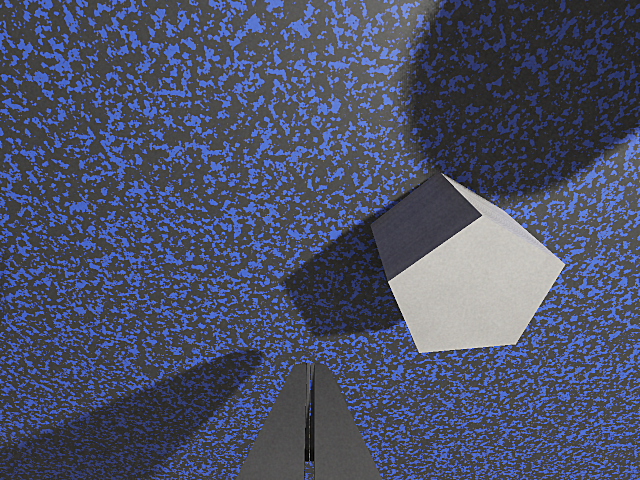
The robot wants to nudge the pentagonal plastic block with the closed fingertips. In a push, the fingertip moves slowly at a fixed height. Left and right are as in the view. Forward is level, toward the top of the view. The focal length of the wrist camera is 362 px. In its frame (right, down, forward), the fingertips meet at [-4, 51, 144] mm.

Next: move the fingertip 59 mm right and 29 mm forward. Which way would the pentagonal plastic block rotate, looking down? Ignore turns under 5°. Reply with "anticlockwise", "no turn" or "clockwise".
anticlockwise

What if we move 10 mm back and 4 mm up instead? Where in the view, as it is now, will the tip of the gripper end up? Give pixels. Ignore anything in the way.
[310, 393]

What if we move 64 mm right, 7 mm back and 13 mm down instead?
[456, 355]

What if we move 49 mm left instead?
[187, 370]

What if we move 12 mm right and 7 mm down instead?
[340, 355]

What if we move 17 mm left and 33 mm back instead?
[272, 422]

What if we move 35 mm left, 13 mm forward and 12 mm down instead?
[225, 324]
